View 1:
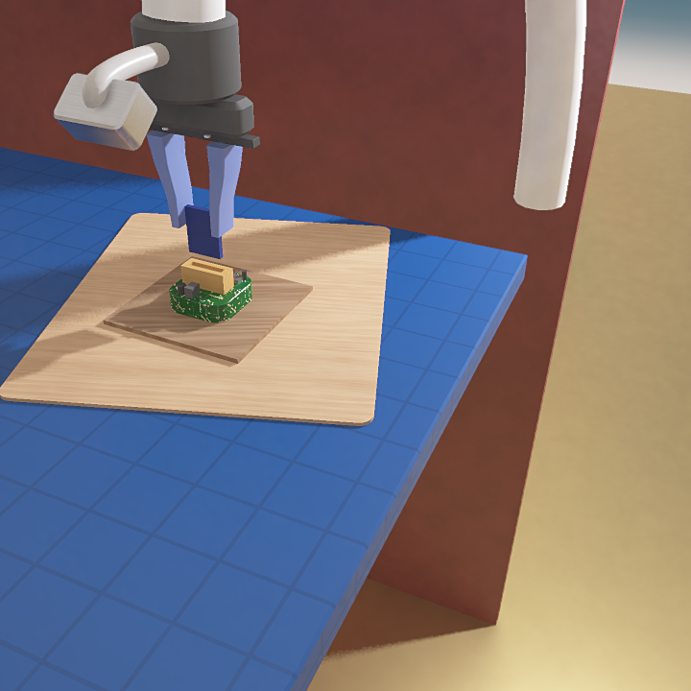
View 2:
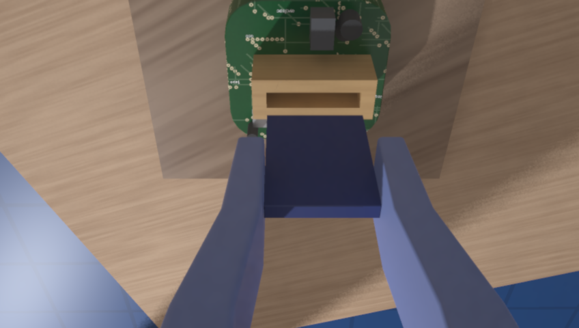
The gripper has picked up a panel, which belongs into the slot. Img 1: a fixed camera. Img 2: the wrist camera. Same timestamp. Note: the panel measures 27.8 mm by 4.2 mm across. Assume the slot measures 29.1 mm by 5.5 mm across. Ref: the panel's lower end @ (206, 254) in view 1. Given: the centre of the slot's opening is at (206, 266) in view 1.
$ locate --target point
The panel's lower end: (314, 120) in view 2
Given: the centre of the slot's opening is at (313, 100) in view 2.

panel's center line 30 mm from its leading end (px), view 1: (202, 218)
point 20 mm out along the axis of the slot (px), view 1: (204, 243)
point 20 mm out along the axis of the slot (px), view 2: (316, 139)
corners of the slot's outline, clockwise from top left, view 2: (266, 92), (361, 92), (359, 107), (266, 107)
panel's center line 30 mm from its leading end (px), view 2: (320, 190)
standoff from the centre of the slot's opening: 10.5 mm
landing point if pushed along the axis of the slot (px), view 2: (312, 100)
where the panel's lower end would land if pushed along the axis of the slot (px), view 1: (207, 266)

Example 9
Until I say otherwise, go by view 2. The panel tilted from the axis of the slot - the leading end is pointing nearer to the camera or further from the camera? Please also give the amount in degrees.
0 degrees

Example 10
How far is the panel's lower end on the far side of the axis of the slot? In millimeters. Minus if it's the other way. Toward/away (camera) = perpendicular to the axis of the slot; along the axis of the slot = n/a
0.2

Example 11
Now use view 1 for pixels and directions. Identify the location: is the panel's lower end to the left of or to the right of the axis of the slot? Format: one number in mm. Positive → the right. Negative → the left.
0.3
